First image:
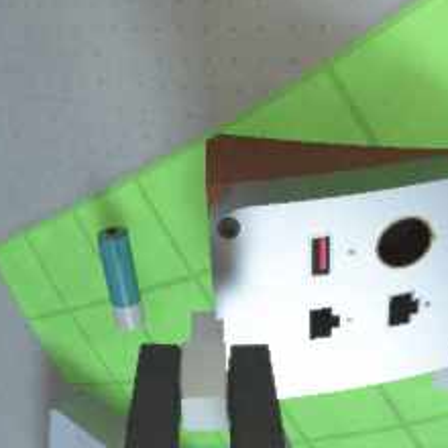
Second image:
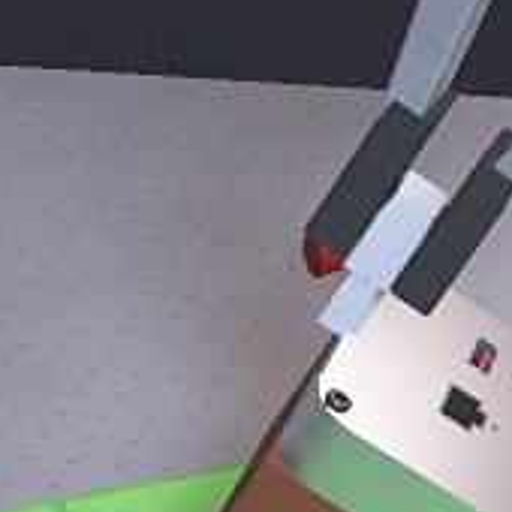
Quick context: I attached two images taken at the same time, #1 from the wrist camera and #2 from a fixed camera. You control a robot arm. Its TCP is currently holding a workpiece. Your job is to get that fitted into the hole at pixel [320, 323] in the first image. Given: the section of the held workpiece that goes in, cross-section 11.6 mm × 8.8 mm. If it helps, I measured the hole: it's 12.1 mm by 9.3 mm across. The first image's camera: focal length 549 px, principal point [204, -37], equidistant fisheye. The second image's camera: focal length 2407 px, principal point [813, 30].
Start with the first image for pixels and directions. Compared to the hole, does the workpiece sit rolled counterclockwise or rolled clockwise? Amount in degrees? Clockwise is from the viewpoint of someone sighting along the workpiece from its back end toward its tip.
Clockwise, 1°
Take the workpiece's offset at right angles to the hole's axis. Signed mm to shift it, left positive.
-32 mm
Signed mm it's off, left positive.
32 mm
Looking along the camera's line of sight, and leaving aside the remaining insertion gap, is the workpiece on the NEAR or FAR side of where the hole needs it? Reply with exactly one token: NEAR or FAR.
NEAR
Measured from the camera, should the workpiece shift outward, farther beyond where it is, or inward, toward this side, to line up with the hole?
Outward
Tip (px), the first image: [204, 325]
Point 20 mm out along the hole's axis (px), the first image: [334, 366]
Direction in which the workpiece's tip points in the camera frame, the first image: [0.00, 0.00, 1.00]
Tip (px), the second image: [337, 318]
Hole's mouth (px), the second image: [460, 407]
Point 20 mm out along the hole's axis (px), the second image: [508, 341]
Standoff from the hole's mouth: 0 mm
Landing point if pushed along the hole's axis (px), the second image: [336, 318]
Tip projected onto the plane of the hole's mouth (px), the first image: [204, 325]
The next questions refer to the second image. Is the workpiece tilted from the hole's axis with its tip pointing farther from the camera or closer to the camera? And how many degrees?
0°
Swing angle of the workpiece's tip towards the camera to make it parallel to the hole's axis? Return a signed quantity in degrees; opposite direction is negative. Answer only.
0
